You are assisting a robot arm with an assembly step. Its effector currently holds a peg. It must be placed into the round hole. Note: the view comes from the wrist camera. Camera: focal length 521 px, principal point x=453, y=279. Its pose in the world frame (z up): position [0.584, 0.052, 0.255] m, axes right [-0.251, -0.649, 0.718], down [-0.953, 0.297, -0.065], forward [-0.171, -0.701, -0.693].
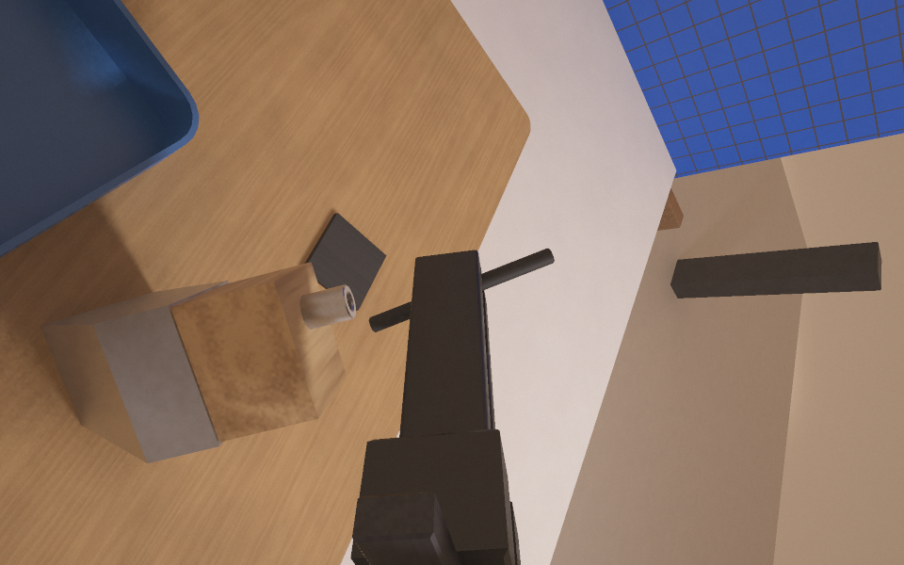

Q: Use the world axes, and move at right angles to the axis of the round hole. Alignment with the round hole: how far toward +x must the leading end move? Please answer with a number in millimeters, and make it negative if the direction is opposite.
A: 10
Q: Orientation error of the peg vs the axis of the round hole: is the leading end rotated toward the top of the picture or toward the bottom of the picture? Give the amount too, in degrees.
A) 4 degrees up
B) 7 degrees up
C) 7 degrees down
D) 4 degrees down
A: C
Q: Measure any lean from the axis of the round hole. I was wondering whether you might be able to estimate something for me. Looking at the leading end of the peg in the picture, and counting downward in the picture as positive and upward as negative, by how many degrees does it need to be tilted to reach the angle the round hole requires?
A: -7°
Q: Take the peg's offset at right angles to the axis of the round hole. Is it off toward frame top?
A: No
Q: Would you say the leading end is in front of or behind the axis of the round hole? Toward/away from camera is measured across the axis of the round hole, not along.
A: Behind
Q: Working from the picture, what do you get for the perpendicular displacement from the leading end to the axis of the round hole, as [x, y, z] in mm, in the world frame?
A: [10.2, 5.0, 4.3]
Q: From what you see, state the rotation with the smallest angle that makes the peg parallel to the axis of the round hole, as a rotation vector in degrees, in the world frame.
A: [-3, -5, -4]
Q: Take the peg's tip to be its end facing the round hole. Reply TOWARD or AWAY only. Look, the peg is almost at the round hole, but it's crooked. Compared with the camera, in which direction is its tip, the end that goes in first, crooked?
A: TOWARD
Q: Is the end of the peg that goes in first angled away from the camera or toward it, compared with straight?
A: toward
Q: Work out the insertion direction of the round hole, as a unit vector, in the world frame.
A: [0.00, 0.65, -0.76]
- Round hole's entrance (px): x=350, y=301
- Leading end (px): x=371, y=325
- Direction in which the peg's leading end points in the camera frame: [-0.93, 0.36, 0.03]
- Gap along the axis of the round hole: 3 mm
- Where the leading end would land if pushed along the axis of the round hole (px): x=363, y=327
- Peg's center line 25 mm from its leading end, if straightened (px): x=447, y=306
